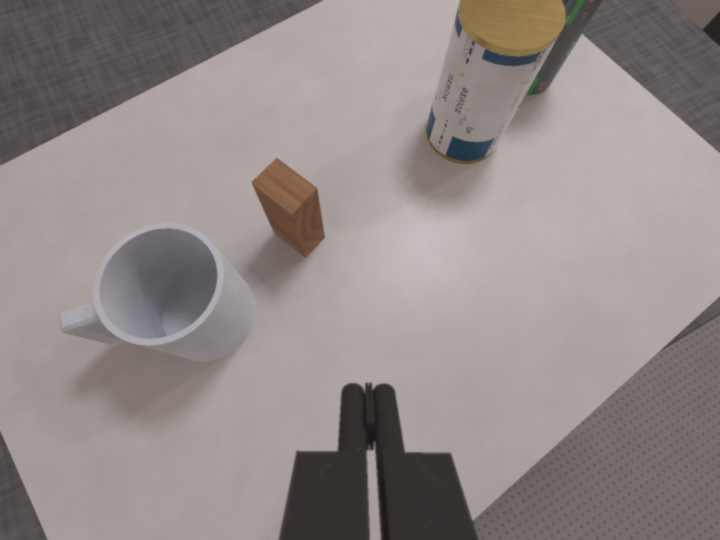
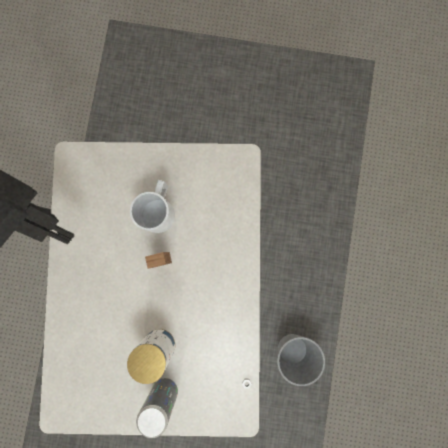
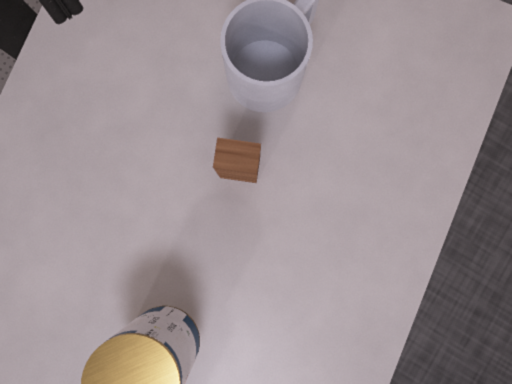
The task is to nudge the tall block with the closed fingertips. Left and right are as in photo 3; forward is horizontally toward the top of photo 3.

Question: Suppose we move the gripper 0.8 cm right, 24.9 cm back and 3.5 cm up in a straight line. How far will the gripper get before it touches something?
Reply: All the way
